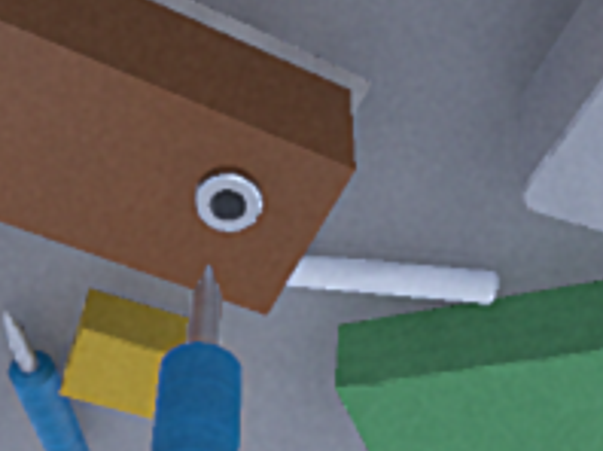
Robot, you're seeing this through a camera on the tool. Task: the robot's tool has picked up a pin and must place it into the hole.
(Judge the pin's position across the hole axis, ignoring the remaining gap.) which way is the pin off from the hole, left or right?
left
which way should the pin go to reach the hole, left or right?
right
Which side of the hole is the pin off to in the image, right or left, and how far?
Left, 2 mm
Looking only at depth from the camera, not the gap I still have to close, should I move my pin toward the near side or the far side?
Toward the near side.
